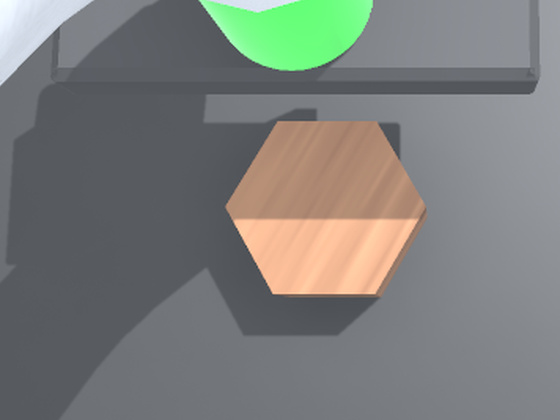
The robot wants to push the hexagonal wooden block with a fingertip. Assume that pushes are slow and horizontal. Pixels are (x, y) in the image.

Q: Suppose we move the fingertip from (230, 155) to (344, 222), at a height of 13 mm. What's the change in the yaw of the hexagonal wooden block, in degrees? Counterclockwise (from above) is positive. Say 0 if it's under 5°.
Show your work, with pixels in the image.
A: In the image, it goes mostly right.
The center of mass is at (331, 212).
The push's line passes through the center of mass.
Pushing right, through the center of mass, slides it with almost no turn.
Answer: 0
